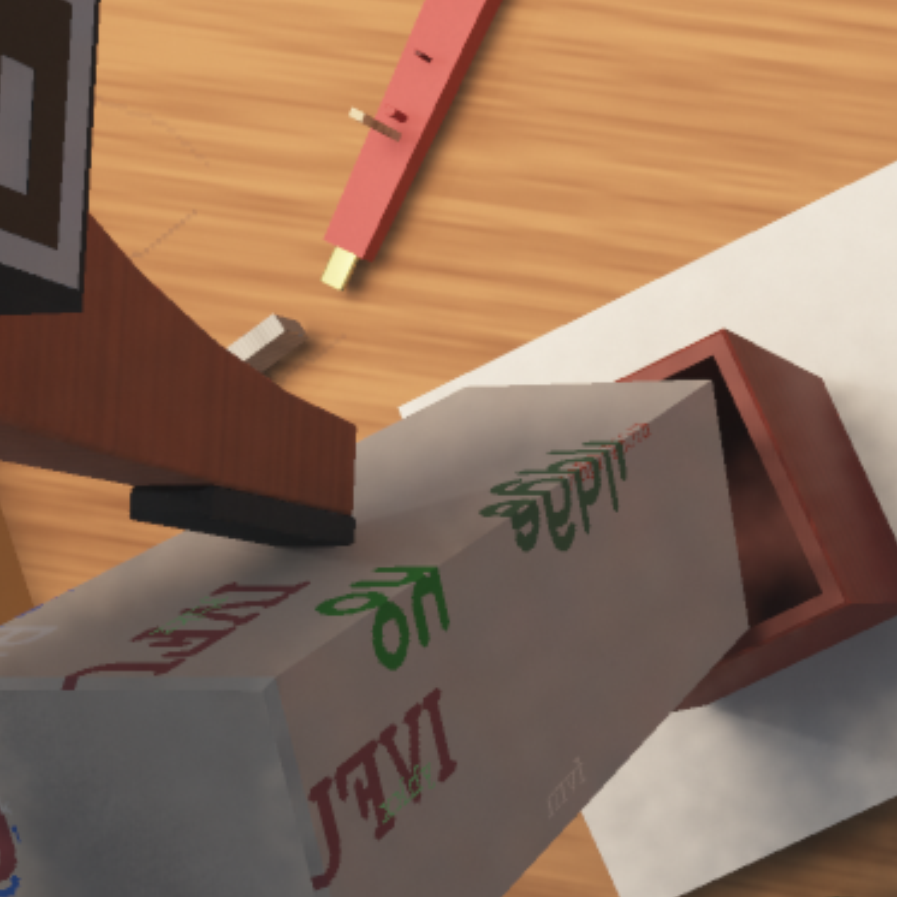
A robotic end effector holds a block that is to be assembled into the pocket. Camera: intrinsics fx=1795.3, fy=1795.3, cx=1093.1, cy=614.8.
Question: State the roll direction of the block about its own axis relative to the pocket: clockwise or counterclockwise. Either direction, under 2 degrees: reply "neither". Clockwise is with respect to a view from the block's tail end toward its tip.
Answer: clockwise
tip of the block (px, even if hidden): x=611, y=506
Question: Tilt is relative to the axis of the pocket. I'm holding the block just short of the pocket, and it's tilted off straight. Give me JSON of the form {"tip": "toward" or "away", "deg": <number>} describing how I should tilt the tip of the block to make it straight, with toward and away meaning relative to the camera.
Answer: {"tip": "away", "deg": 3}
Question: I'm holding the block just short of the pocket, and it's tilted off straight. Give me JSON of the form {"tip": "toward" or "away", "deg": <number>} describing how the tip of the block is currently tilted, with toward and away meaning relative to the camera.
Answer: {"tip": "toward", "deg": 3}
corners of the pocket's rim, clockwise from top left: x=482, y=467, x=713, y=354, x=823, y=593, x=590, y=703
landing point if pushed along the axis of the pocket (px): x=638, y=510
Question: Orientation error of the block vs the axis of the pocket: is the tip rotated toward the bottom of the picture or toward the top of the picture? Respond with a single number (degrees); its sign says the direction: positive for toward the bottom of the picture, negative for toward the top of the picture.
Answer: -21
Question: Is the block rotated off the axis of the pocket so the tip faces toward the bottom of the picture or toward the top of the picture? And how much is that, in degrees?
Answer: up, 21 degrees
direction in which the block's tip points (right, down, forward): [0.17, -0.37, 0.92]
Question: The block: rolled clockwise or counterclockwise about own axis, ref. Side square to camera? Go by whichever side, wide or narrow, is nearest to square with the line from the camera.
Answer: clockwise
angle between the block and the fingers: 26 degrees
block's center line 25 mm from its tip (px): x=487, y=600
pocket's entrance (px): x=651, y=529
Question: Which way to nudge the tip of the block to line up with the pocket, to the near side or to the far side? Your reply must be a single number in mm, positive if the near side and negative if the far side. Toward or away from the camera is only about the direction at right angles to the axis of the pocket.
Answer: 1.5
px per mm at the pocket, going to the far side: 9.8
